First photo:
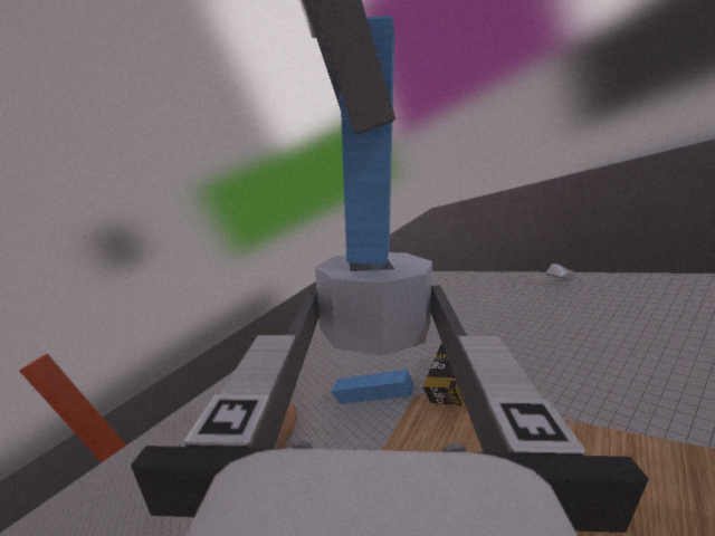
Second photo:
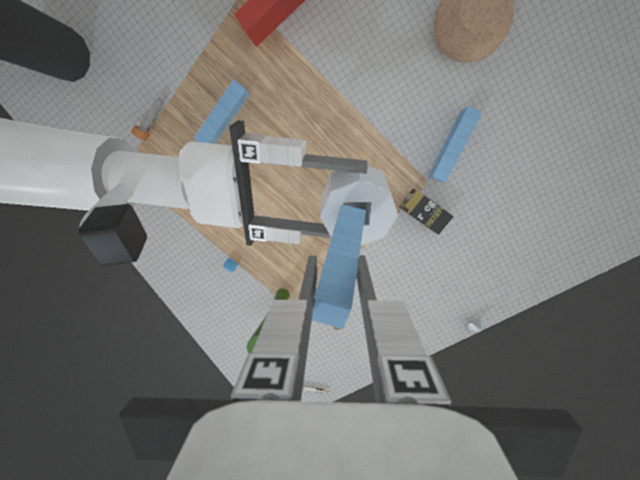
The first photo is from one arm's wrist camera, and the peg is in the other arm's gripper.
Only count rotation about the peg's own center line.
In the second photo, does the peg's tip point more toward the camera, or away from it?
Away

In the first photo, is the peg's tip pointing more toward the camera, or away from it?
Away

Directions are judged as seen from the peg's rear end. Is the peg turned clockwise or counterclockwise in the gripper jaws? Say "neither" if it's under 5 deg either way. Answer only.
Clockwise

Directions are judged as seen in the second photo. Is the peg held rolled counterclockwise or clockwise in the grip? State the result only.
Clockwise
